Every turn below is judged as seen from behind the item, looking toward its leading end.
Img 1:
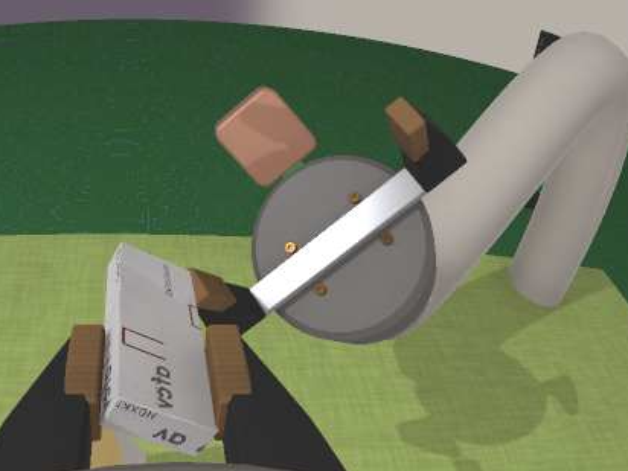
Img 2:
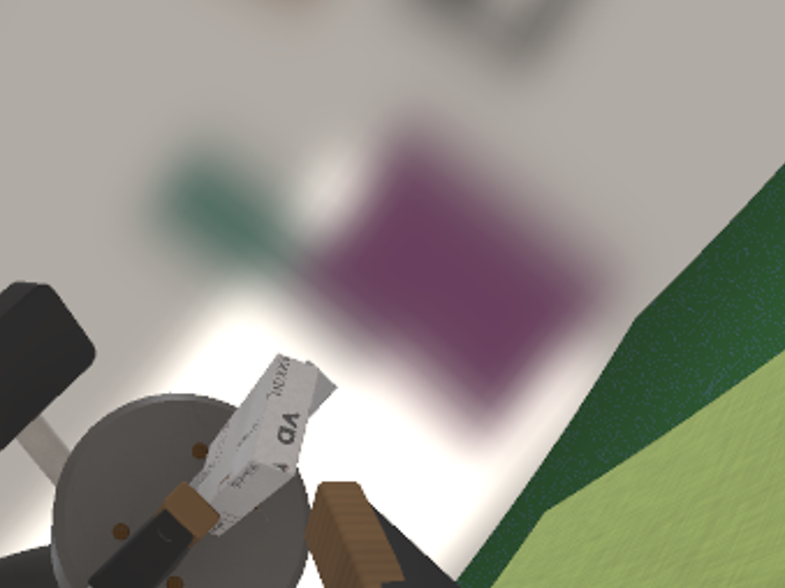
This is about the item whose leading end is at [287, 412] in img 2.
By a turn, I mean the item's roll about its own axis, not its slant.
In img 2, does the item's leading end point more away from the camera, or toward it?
toward
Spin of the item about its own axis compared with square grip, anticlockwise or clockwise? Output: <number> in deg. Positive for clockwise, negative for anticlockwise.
27
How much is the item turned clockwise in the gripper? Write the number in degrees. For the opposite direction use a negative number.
27
